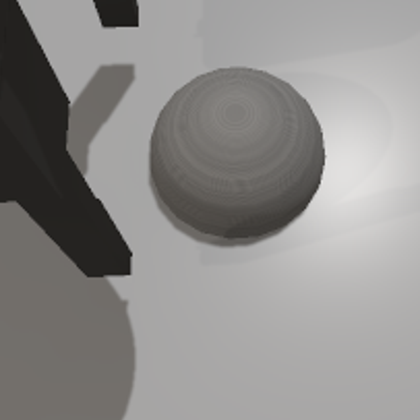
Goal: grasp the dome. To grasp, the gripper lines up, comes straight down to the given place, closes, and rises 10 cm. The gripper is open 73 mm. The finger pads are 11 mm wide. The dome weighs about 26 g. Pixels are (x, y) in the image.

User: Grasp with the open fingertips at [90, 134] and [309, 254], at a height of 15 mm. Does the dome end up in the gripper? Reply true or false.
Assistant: false
